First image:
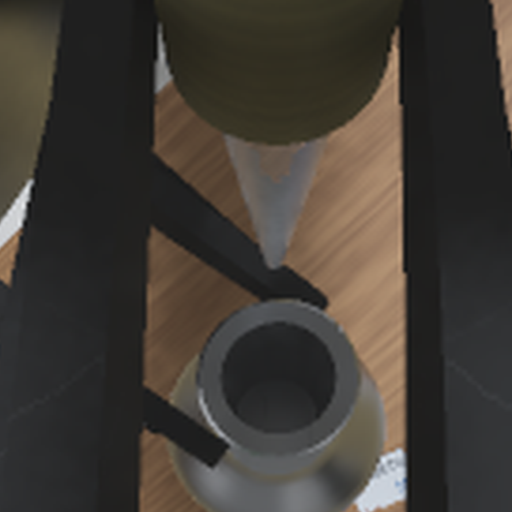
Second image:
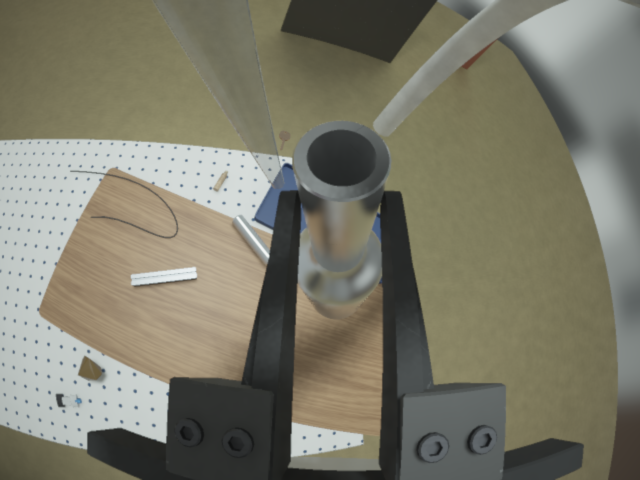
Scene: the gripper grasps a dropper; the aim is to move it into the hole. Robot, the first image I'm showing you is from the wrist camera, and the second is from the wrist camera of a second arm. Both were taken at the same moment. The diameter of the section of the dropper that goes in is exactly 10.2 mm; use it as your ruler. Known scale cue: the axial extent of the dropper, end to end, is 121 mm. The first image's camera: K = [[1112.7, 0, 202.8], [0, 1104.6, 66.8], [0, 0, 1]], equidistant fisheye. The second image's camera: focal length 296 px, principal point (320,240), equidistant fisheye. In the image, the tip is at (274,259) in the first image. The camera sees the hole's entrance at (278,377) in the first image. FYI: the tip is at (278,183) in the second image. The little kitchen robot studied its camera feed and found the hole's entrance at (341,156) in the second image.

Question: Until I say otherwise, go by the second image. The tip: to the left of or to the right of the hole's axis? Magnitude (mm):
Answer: 11.3 mm left
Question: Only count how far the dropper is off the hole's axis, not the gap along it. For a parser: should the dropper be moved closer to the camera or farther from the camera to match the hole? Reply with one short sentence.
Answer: It should be moved farther from the camera.
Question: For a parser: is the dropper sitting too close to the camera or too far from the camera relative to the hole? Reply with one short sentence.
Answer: It is too close to the camera.
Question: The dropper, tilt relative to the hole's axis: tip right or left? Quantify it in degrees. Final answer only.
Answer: 2° right
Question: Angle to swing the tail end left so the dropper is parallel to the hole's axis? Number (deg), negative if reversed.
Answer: -2
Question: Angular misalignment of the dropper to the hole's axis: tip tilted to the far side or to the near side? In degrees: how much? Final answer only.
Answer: 1° to the far side
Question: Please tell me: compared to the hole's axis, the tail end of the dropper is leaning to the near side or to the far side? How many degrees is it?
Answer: 1° to the near side
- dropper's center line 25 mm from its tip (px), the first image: (275,187)
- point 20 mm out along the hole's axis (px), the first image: (279,352)
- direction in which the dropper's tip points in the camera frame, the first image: [0.06, 0.42, 0.91]
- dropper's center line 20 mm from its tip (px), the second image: (241,94)
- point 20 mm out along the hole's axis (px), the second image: (343,68)
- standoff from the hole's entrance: 3.4 mm
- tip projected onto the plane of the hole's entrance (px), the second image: (281,193)
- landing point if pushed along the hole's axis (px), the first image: (274,266)
